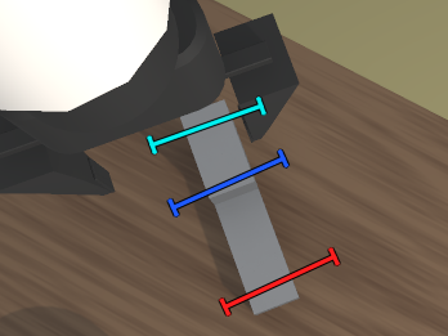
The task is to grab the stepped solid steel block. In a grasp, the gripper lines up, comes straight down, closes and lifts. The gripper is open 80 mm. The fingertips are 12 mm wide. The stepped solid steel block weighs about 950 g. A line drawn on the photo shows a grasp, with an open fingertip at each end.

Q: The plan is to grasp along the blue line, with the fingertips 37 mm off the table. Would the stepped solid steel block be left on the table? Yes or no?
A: No
